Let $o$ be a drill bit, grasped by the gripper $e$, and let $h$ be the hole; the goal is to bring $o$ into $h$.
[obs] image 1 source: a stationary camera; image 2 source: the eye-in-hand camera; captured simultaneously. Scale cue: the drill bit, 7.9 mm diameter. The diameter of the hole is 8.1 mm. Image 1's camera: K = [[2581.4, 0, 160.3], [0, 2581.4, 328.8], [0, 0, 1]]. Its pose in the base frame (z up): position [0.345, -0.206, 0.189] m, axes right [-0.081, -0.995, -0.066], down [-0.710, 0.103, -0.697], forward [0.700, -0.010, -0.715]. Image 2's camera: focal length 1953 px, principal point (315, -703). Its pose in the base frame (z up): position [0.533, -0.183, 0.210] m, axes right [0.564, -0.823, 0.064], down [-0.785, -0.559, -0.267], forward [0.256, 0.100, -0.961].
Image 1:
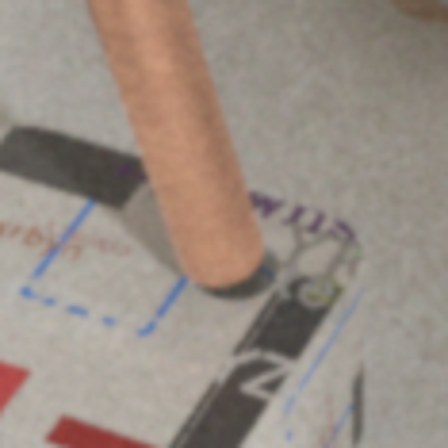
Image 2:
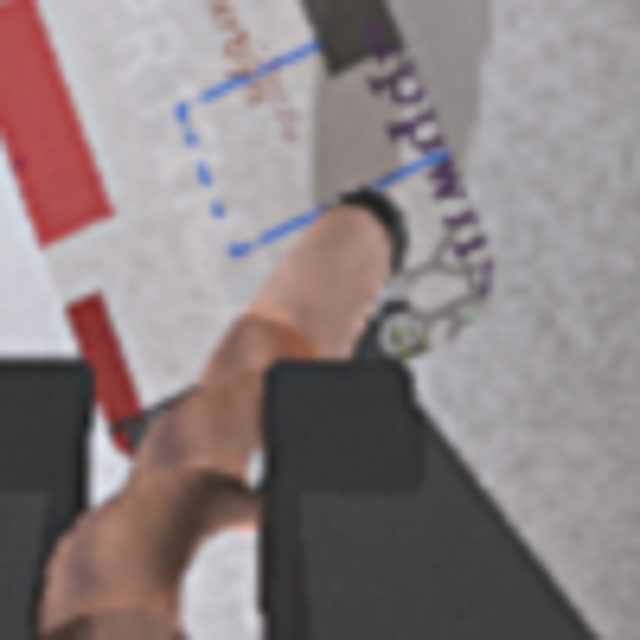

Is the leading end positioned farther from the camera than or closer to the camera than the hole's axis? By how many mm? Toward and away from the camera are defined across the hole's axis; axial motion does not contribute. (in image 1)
1.5 mm closer
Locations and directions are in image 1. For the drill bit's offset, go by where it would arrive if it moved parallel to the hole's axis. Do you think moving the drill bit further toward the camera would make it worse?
Yes
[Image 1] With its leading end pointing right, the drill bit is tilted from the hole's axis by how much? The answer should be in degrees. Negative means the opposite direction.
9
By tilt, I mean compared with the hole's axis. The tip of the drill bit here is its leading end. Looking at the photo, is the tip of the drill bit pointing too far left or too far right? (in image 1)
It's pointing too far right.
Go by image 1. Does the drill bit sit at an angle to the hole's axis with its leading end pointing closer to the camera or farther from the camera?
Farther
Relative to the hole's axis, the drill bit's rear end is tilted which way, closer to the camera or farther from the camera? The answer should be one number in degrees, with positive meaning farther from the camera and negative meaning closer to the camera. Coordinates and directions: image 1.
-7
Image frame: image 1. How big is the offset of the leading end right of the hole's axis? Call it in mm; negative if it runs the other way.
-1.1
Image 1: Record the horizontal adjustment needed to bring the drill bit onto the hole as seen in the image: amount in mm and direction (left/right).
1.1 mm right
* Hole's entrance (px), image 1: (235, 267)
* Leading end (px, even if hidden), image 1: (223, 256)
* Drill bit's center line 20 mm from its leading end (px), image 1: (174, 113)
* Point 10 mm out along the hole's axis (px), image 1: (230, 187)
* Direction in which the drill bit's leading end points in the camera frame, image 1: [0.22, 0.58, 0.78]
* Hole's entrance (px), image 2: (364, 239)
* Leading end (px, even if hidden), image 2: (346, 253)
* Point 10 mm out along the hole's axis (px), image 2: (374, 263)
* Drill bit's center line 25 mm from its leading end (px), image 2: (303, 321)
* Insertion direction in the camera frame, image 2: [-0.06, 0.27, 0.96]
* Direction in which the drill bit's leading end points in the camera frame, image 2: [0.14, 0.27, 0.95]
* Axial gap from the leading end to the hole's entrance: 3.0 mm
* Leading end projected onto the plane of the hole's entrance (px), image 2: (344, 247)
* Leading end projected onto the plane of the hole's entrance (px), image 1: (225, 280)
